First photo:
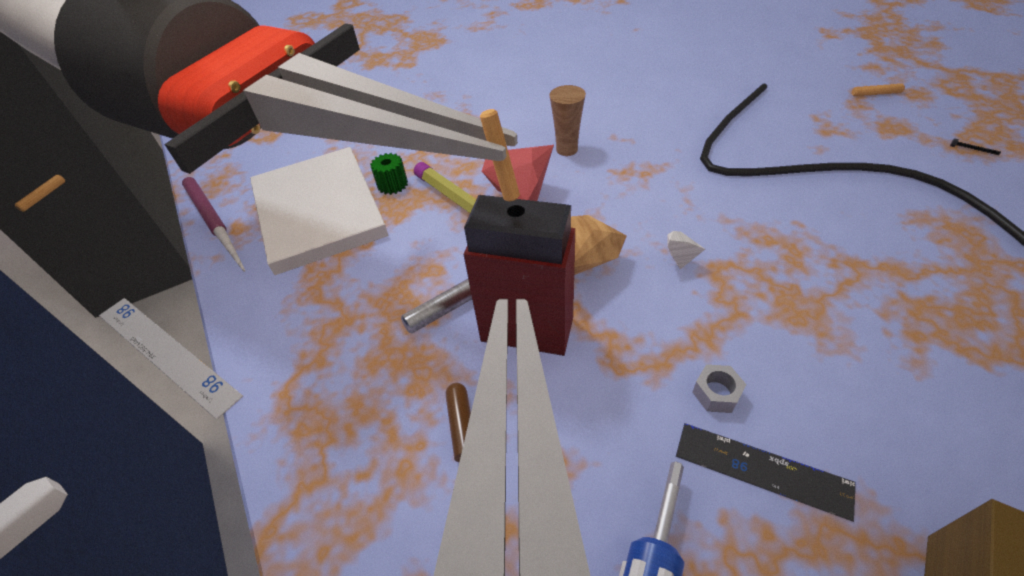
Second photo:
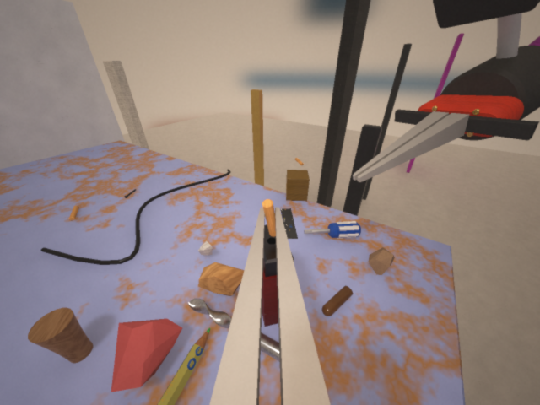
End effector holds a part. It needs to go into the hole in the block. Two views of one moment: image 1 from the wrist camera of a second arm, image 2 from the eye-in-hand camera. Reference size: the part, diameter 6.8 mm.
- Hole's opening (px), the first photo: (515, 211)
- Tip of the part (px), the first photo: (512, 198)
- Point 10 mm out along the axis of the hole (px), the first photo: (514, 192)
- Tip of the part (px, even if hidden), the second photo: (273, 233)
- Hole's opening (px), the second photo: (271, 240)
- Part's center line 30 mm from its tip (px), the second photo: (268, 208)
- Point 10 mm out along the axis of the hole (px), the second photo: (271, 231)
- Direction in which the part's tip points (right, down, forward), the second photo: [0.13, 0.65, 0.75]
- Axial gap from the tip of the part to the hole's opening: 8.0 mm
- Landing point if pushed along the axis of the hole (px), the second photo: (273, 241)
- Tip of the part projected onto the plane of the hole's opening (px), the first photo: (513, 213)
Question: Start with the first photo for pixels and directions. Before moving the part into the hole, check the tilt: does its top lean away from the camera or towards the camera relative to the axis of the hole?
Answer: Away
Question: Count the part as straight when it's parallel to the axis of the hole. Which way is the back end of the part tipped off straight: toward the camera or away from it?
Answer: The back end is tipped away from the camera.
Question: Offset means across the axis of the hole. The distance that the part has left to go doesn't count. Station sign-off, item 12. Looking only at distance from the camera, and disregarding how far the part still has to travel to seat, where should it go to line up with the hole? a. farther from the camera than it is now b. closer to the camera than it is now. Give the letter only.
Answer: a
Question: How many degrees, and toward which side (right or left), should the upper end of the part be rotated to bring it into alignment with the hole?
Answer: 10° to the right
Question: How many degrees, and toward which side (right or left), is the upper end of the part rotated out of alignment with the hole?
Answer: 10° to the left
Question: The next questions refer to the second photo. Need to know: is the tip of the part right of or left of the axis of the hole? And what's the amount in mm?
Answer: Right, 1.5 mm
